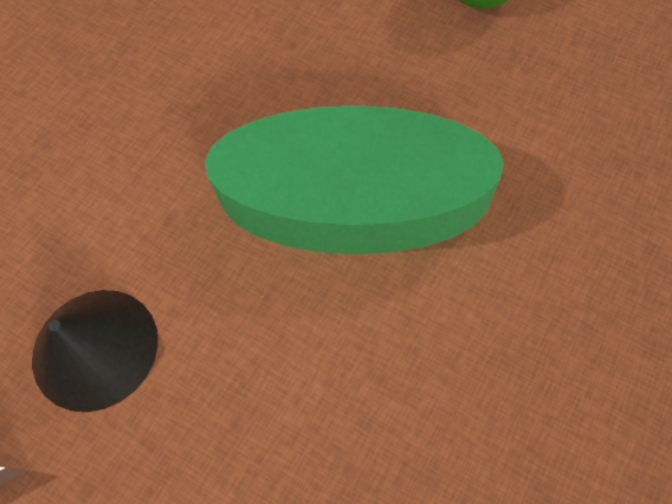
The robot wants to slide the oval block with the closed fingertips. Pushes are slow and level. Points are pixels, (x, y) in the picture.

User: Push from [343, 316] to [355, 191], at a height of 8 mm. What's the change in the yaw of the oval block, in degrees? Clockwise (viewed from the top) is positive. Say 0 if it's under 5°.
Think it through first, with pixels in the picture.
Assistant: In the picture, it goes mostly up.
The center of mass is at [354, 180]. Projected to the push's height, it's at [355, 190].
The push's line passes through the center of mass.
Pushing up, through the center of mass, slides it with almost no turn.
Answer: 0
